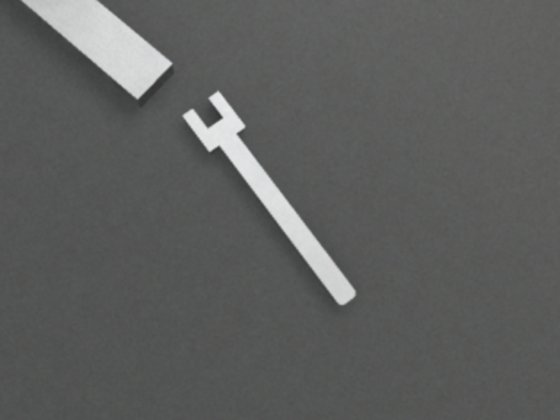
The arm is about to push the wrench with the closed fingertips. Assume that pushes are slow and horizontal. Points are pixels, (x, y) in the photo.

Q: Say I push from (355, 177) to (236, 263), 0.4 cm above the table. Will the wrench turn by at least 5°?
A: Yes
